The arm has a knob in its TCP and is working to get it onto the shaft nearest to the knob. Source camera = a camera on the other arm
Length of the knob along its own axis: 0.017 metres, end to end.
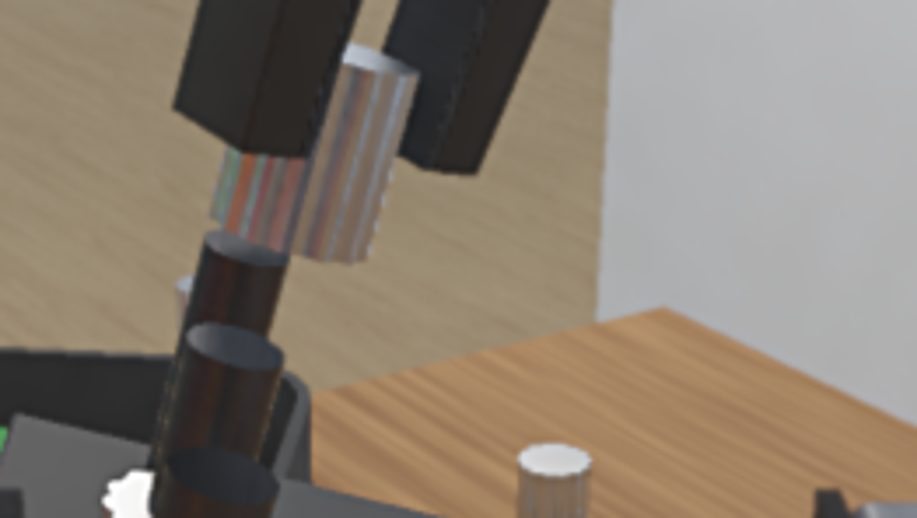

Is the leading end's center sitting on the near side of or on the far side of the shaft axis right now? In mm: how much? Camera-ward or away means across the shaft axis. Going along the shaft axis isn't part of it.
near side, 3 mm
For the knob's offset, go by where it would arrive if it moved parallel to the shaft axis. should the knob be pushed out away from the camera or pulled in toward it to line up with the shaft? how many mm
pushed out away from the camera, 3 mm
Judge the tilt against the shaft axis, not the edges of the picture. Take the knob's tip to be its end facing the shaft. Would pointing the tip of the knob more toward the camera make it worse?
Yes
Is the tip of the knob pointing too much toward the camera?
Yes
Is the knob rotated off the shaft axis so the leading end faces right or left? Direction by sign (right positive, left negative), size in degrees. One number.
0
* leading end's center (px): (288, 236)
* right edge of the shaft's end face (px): (290, 259)
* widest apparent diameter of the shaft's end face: 90 px
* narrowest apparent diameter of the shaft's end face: 30 px
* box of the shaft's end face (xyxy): [203, 229, 290, 266]
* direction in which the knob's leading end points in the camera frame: [-0.29, 0.90, 0.32]
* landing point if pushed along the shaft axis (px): (280, 267)
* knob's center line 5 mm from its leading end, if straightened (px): (302, 183)
